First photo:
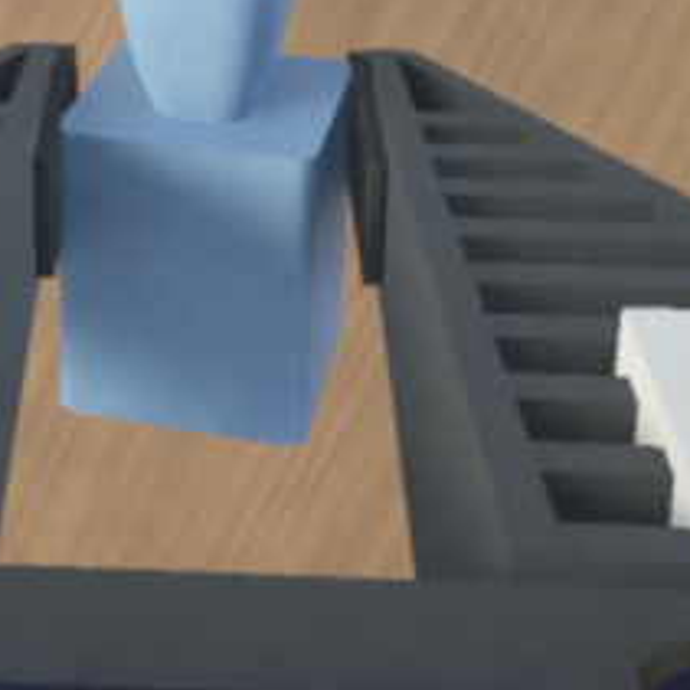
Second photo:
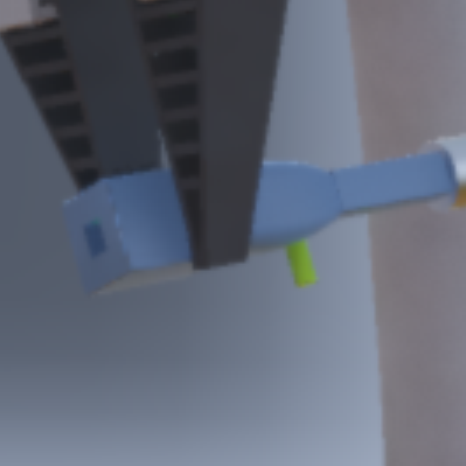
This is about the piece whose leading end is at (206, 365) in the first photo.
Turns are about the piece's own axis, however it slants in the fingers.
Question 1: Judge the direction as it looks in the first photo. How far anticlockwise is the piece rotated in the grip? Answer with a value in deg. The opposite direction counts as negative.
-13
